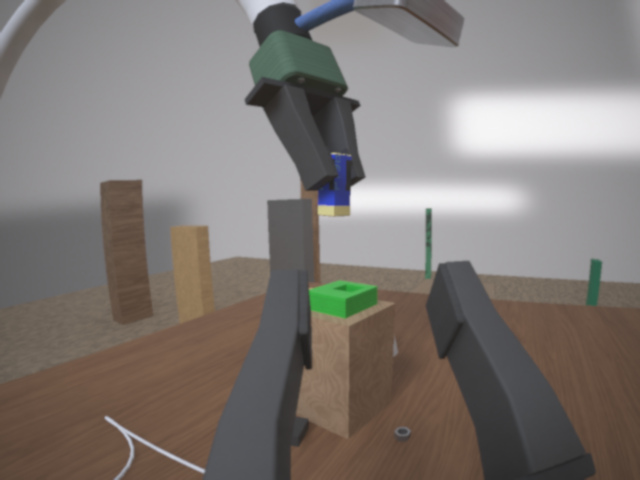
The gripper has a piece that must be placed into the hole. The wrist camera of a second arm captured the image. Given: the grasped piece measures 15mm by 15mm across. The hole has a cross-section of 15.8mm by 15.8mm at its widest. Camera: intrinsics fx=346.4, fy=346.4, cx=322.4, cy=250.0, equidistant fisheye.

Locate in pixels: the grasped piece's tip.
(334, 215)

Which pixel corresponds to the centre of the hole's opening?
(348, 288)

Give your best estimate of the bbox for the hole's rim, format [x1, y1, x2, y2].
[331, 284, 365, 292]

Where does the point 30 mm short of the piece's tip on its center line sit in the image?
(334, 169)

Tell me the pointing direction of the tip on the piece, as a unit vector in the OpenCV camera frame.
[-0.02, 0.99, 0.17]

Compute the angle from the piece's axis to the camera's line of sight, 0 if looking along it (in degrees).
86.1 deg

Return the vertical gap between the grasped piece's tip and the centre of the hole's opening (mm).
47.0 mm

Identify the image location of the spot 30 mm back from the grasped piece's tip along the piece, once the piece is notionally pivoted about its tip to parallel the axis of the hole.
(332, 169)

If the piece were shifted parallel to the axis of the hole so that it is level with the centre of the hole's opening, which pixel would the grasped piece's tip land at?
(335, 285)

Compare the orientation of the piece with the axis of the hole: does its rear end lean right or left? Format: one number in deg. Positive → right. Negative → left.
2.4

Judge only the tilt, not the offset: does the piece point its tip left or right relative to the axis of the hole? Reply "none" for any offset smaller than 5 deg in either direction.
none

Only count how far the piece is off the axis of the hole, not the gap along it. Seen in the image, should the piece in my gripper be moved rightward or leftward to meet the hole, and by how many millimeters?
Rightward, 8.9 mm

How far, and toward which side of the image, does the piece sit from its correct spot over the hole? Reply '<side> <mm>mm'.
left 8.9mm

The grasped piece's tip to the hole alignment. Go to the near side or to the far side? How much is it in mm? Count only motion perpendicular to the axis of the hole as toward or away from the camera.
Hard to tell from this view: probably between 10.0 mm to the near side and 2.0 mm to the far side. I'd look again from closer, or from another side.

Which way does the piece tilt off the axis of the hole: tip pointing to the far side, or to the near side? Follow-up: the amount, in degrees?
Far side, 1.7 deg
